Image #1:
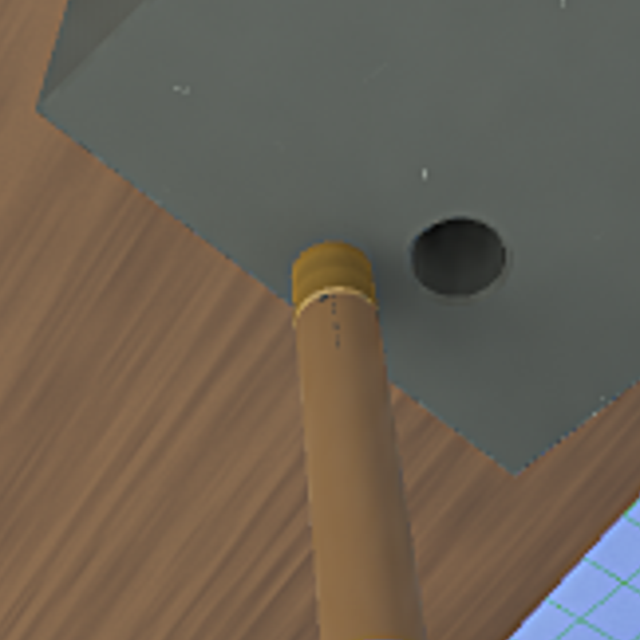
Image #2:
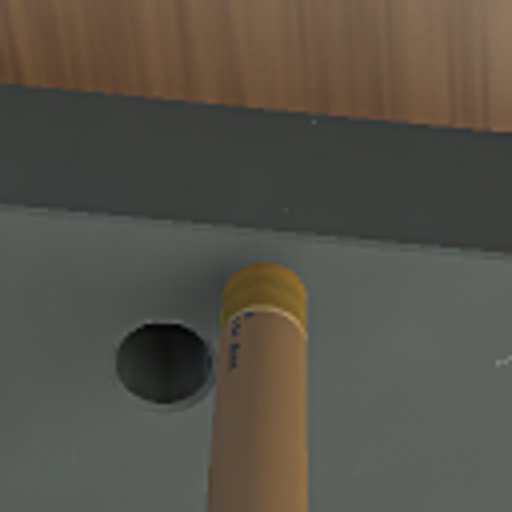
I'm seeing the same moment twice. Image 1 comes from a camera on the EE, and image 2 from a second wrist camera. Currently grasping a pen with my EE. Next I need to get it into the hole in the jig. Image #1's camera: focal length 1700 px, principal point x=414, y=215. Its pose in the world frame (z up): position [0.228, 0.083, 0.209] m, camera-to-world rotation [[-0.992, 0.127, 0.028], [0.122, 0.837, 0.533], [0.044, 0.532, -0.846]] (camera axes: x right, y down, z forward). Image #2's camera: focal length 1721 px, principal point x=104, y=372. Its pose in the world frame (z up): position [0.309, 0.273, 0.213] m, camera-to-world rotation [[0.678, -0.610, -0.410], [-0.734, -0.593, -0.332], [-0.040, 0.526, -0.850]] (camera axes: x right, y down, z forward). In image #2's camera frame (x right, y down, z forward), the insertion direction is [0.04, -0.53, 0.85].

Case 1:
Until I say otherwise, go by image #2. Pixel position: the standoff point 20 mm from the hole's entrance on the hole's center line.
x=161, y=461

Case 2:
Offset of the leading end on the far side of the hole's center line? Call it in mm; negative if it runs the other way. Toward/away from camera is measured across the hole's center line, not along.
-9.8

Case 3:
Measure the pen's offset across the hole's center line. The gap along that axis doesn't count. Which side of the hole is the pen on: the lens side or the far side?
the lens side

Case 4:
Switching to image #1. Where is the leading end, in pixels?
x=331, y=270

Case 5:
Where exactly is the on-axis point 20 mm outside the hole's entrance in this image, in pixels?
x=470, y=360

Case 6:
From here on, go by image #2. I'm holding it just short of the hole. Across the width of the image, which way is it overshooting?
To the right.

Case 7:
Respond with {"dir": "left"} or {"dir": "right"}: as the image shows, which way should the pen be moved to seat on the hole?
{"dir": "left"}

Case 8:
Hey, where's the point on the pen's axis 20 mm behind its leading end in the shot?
x=260, y=390

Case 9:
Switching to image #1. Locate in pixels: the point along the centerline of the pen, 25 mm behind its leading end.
x=346, y=399

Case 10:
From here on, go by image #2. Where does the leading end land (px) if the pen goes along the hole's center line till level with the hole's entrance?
x=264, y=293

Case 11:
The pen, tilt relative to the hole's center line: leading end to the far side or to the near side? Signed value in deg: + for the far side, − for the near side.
-2

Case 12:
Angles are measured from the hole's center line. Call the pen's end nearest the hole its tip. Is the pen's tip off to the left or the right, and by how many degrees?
The right, 3°

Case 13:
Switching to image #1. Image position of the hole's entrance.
x=458, y=262

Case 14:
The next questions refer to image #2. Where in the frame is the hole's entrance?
x=163, y=367

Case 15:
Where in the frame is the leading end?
x=264, y=294

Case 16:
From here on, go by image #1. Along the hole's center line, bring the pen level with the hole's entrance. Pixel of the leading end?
x=331, y=268

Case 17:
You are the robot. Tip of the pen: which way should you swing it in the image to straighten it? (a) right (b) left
a

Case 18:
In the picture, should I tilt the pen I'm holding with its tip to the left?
No
